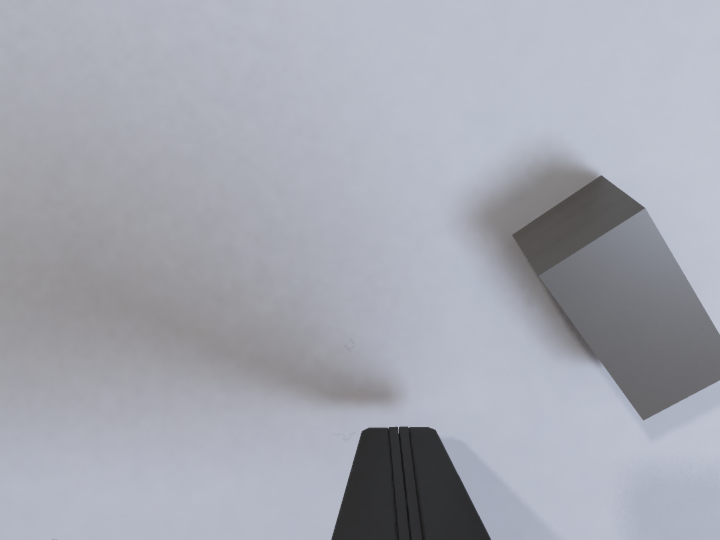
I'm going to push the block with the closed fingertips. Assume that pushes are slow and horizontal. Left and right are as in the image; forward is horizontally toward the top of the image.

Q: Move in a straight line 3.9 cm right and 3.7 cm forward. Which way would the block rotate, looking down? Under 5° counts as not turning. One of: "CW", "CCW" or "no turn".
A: CW
